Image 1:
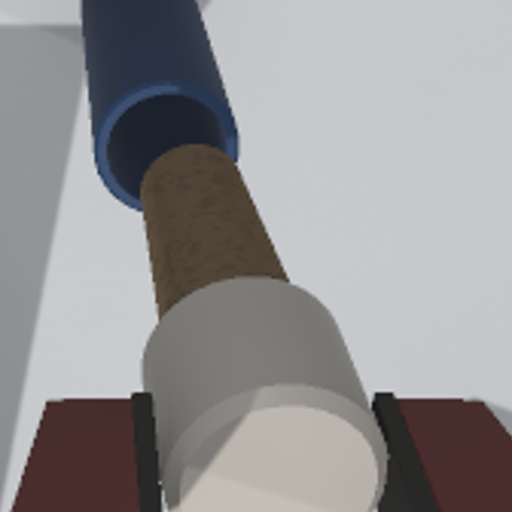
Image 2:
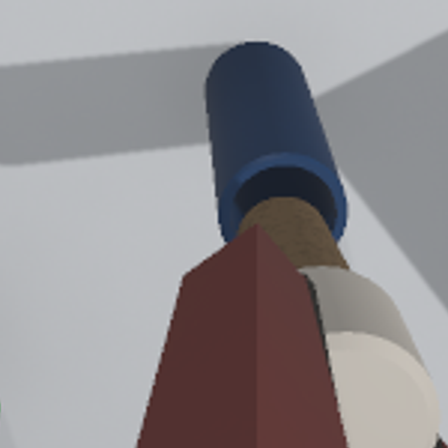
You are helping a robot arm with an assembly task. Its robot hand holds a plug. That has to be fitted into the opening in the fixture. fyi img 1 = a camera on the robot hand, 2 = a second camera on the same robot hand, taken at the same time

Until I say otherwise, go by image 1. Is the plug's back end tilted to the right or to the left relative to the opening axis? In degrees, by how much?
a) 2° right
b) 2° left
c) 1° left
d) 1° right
a
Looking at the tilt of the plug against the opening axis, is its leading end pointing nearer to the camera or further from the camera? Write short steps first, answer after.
If it were straight, the plug would be seen about 25° from end-on
It's seen about 29° from end-on
Its back end leans 29 - 25 = 4° further from the camera, so its leading end points nearer to the camera
So: Nearer
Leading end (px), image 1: (191, 190)
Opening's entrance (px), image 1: (167, 150)
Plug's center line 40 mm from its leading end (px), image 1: (271, 462)
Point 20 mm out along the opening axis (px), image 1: (185, 242)
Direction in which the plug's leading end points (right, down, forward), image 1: [-0.07, -0.50, 0.86]
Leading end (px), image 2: (282, 240)
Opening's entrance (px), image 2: (283, 215)
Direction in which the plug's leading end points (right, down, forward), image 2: [-0.03, -0.31, 0.95]
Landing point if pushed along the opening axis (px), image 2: (275, 205)
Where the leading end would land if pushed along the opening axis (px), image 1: (182, 150)
